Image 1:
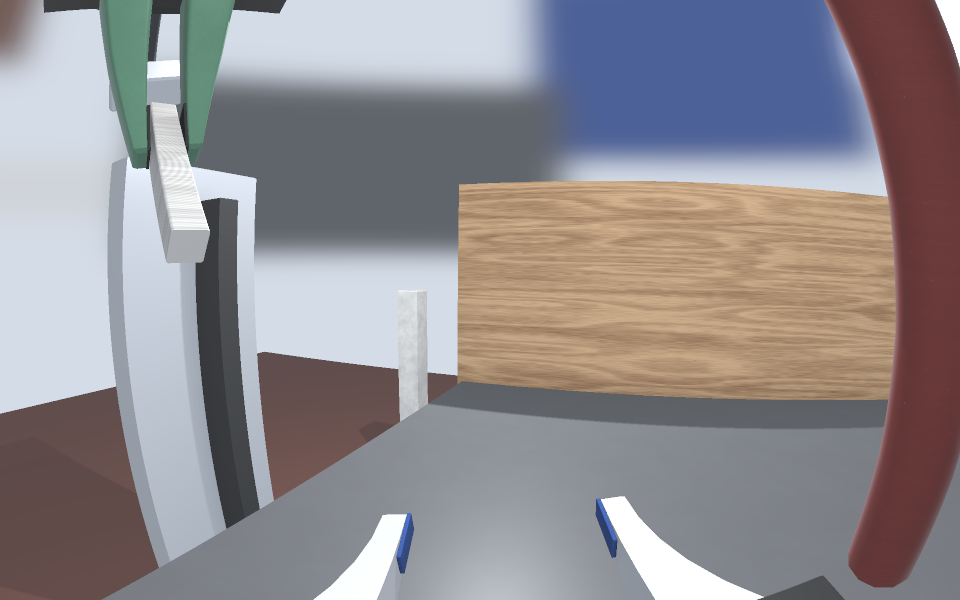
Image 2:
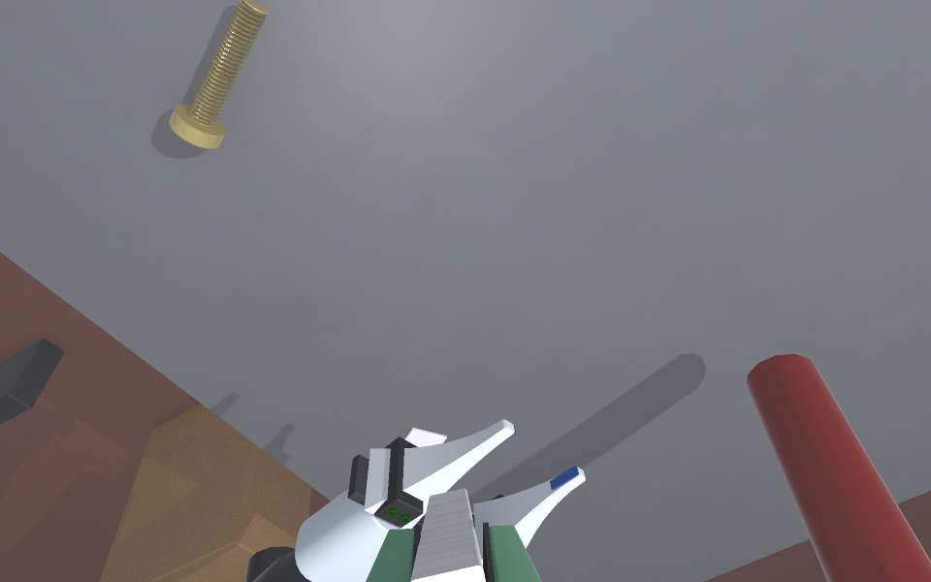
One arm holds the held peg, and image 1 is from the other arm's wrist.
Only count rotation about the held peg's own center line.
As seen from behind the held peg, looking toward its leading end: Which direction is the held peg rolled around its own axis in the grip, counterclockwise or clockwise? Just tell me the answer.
counterclockwise

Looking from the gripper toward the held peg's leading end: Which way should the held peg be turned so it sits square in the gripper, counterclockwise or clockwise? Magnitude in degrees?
clockwise, 10°

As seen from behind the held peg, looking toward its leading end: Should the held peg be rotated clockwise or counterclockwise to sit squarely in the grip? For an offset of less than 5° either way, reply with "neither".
clockwise

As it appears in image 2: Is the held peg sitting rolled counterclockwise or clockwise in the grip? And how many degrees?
counterclockwise, 10°
